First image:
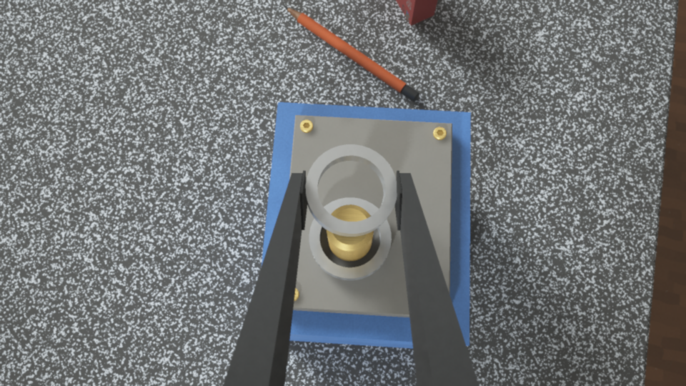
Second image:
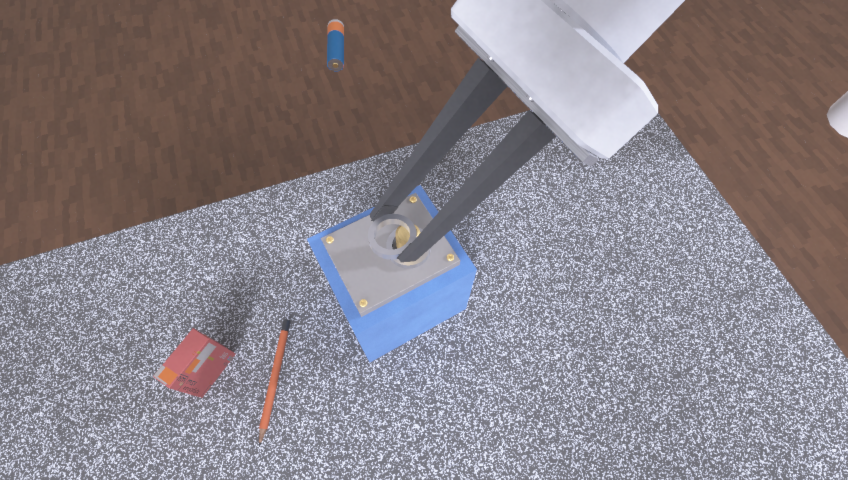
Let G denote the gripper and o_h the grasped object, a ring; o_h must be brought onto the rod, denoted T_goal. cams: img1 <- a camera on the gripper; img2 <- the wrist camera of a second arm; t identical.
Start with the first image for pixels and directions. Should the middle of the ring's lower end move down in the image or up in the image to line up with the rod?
Down

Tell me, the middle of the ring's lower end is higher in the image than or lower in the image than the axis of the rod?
Higher

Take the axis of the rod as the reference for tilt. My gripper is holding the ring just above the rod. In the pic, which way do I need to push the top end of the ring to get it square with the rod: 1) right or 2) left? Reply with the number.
2

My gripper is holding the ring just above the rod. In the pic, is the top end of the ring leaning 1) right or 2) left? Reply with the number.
1
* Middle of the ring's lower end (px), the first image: [350, 192]
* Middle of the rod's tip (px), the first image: [350, 226]
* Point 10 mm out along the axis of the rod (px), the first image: [350, 220]
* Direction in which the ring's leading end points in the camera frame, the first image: [-0.06, 0.24, 0.97]
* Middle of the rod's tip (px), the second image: [407, 232]
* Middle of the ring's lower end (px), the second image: [392, 238]
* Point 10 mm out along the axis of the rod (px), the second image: [407, 226]
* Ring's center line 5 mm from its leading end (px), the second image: [392, 235]
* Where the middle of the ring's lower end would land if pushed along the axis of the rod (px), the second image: [393, 240]
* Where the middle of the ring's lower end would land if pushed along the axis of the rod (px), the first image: [350, 194]
